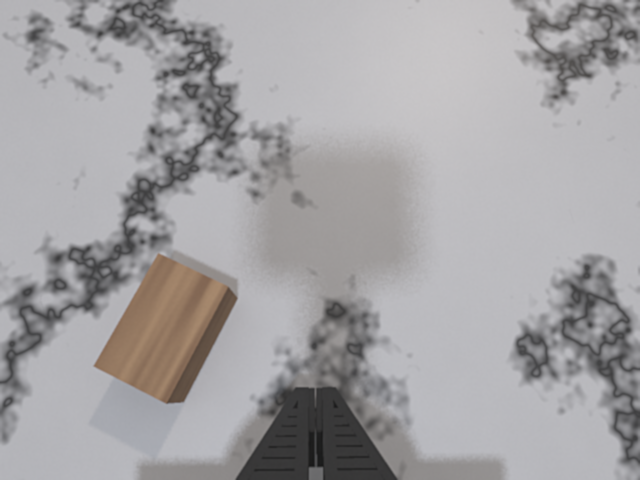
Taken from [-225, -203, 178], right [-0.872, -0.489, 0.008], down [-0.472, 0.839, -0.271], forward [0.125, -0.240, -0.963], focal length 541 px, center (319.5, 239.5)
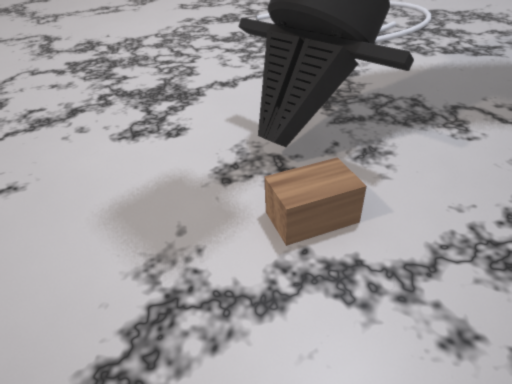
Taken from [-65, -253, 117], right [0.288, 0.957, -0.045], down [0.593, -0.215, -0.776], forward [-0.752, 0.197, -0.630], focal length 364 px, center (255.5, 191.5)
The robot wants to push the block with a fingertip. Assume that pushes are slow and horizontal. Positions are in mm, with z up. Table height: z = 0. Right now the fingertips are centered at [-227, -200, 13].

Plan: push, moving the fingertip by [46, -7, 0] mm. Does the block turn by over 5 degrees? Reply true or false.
true

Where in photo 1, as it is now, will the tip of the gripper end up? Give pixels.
[195, 306]

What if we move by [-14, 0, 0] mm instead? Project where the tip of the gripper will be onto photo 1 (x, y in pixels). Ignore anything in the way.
[357, 429]
